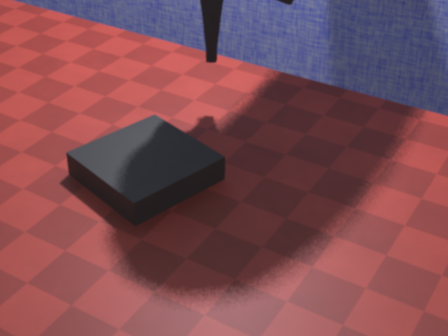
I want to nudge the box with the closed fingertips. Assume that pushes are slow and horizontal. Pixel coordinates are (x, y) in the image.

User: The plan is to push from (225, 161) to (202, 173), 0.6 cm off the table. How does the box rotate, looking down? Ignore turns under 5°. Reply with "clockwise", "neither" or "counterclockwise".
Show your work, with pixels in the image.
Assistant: In the image, it goes mostly left.
The center of mass is at (145, 165). Projected to the push's height, it's at (146, 171).
The push's line passes below the center of mass.
Pushing left, below the center of mass, turns it clockwise.
Answer: clockwise
